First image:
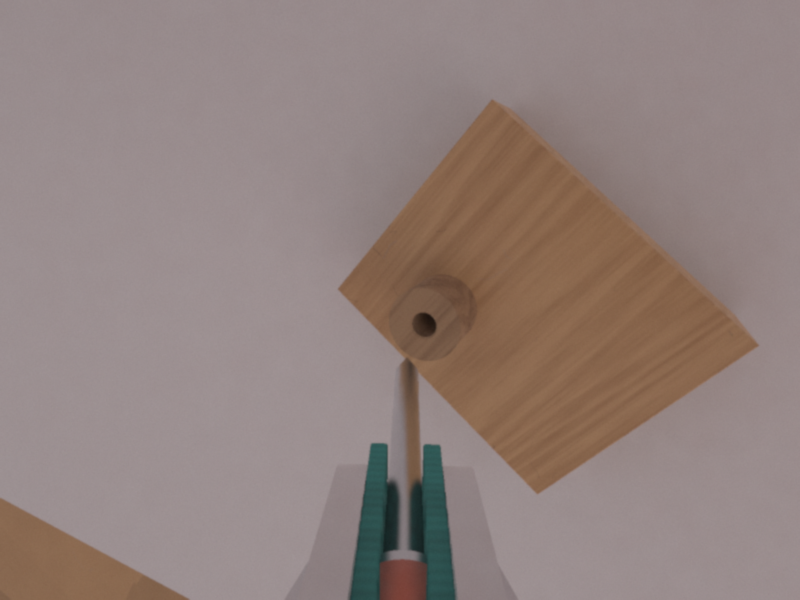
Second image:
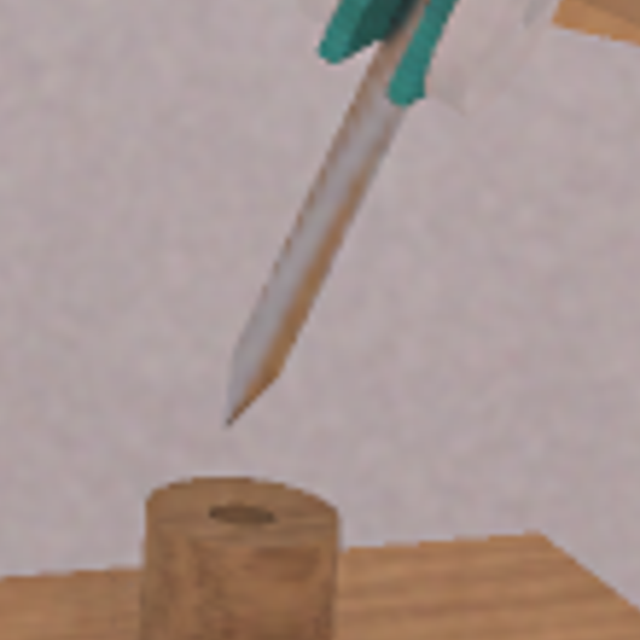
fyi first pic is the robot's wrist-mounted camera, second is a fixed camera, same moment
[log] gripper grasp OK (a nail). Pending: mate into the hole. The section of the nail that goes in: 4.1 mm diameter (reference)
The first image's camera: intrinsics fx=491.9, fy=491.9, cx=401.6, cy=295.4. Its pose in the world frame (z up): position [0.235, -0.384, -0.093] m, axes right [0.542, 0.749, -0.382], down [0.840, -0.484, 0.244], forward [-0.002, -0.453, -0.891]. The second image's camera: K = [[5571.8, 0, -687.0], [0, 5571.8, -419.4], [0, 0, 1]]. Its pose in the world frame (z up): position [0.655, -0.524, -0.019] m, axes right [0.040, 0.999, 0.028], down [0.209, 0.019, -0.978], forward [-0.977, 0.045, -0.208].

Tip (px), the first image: (407, 359)
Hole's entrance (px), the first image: (423, 325)
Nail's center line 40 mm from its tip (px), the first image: (404, 510)
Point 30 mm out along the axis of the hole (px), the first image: (353, 385)
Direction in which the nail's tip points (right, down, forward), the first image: [0.02, -0.30, 0.96]
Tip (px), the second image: (226, 425)
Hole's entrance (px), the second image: (243, 512)
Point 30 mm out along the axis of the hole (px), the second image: (267, 150)
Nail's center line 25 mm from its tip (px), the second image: (350, 167)
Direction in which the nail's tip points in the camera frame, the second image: [-0.31, 0.85, 0.42]
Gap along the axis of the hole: 8.5 mm
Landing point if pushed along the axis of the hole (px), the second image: (219, 526)
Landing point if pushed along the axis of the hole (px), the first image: (422, 344)

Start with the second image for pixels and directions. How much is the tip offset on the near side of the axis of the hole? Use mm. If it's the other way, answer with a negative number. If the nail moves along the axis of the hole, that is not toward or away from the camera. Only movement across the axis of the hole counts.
3.7

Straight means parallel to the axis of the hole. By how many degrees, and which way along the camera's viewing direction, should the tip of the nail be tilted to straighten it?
11° toward the camera

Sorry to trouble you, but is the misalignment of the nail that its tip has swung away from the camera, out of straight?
Yes

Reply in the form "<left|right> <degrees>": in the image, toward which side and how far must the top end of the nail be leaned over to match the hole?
left 19

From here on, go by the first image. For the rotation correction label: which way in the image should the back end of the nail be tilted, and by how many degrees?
Left, 21°
